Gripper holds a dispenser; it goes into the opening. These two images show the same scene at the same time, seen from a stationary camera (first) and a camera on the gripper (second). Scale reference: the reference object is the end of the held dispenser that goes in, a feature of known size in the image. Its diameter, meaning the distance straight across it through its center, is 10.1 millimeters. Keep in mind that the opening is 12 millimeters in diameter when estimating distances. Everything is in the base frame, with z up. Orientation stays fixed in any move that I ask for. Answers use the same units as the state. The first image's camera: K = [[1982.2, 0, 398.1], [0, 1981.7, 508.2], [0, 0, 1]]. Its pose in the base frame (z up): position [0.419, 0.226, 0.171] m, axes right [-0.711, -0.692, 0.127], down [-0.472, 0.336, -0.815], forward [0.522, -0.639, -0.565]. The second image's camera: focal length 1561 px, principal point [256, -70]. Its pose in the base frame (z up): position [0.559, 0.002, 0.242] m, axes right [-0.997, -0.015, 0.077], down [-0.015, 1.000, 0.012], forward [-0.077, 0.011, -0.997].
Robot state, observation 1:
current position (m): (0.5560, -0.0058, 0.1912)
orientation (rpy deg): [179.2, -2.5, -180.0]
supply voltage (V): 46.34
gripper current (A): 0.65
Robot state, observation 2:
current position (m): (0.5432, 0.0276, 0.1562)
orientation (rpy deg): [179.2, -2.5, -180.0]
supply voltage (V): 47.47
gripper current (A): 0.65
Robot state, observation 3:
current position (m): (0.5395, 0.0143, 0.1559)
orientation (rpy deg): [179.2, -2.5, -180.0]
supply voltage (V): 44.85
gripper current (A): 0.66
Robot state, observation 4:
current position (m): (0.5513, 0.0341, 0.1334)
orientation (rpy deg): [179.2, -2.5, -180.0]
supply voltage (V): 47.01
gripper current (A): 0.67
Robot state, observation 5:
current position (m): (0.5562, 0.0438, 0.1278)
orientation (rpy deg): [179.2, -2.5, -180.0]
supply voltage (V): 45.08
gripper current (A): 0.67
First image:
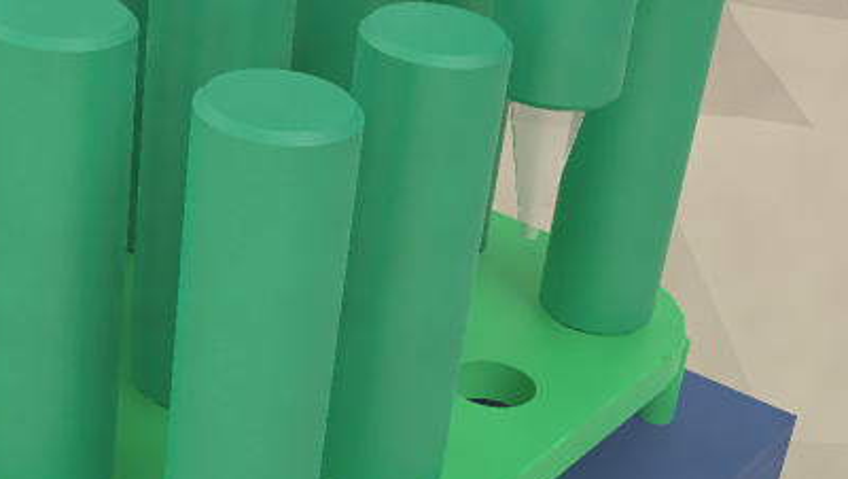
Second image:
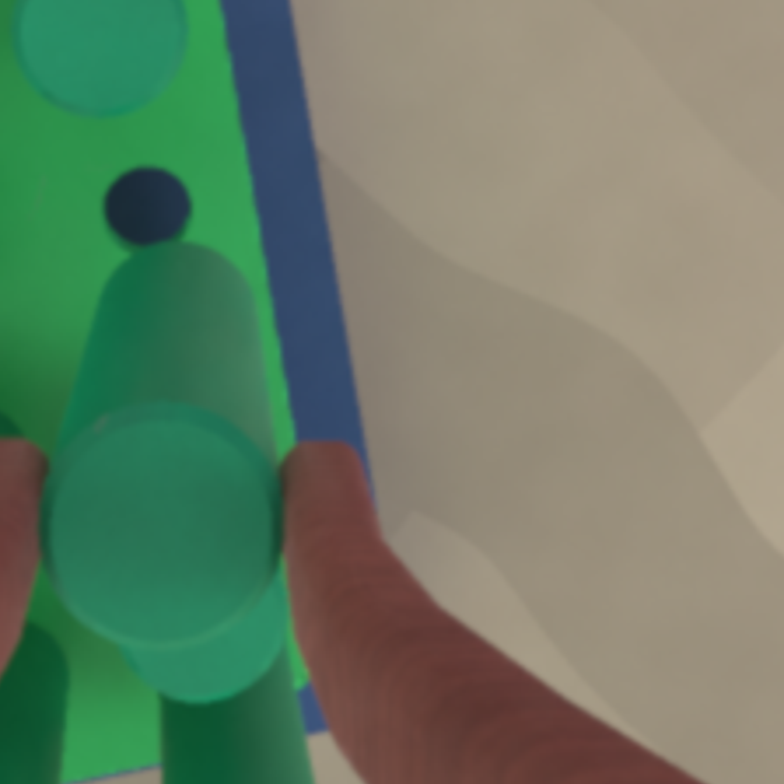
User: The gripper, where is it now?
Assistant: (0.5562, 0.0438, 0.1278)
